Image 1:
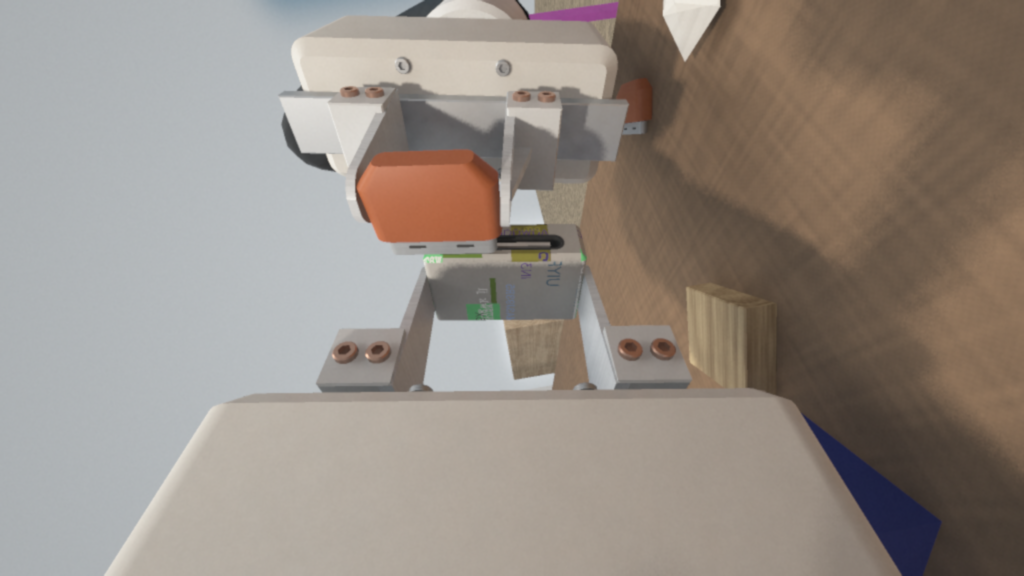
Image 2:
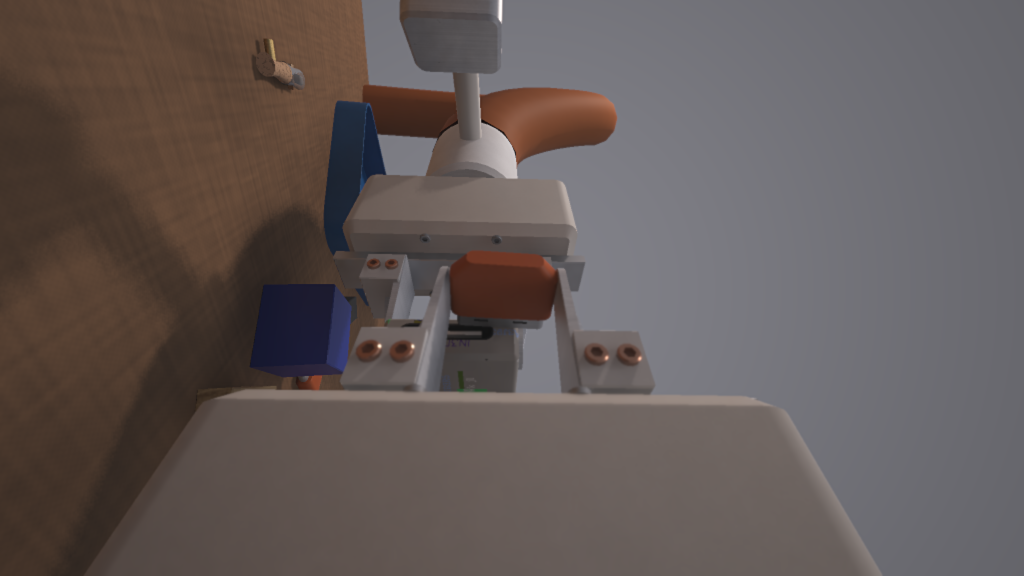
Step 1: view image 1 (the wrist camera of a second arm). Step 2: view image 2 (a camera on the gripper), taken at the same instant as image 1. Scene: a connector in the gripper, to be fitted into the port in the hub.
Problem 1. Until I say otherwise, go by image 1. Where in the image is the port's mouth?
(509, 242)
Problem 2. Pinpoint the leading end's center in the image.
(444, 248)
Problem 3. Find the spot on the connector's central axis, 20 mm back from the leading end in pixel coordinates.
(431, 193)
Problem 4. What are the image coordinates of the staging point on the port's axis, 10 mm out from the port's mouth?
(509, 215)
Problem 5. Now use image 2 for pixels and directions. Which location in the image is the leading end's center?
(500, 322)
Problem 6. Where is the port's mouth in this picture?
(446, 331)
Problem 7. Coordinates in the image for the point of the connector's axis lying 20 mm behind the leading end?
(503, 282)
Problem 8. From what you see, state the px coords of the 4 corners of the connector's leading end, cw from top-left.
(458, 315), (541, 319), (542, 330), (456, 325)
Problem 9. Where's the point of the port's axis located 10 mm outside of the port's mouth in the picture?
(444, 313)
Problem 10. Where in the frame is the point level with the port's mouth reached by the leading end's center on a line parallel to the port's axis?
(500, 323)
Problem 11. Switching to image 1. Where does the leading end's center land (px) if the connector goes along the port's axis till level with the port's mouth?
(445, 250)
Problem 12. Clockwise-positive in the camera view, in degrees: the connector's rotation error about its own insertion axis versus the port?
2°
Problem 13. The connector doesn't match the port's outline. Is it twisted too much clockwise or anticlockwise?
clockwise
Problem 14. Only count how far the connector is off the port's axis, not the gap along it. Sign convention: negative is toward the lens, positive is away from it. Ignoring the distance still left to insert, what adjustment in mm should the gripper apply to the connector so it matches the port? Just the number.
1.6
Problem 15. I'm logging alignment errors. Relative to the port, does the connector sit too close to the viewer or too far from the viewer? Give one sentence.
It sits too close to the viewer.
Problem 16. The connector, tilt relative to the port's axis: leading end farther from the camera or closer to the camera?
farther
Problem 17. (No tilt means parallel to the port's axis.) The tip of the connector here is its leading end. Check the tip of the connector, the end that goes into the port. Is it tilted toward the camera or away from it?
Away from it
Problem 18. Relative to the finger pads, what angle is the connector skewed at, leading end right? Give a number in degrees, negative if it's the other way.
4
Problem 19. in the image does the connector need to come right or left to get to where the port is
right
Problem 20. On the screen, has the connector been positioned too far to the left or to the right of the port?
It has been positioned too far to the left.
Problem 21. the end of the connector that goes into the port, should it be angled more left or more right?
left
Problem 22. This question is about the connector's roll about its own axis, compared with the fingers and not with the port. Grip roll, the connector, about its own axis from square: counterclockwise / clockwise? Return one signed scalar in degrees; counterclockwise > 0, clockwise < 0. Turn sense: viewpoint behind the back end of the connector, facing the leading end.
0
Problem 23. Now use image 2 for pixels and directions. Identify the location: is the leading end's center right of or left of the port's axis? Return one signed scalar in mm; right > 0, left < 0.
20.3
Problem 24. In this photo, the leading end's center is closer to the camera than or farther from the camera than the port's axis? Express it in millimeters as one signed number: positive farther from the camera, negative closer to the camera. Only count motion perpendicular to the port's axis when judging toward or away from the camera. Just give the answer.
2.2
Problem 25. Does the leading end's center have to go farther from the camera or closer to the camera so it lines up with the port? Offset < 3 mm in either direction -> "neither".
neither
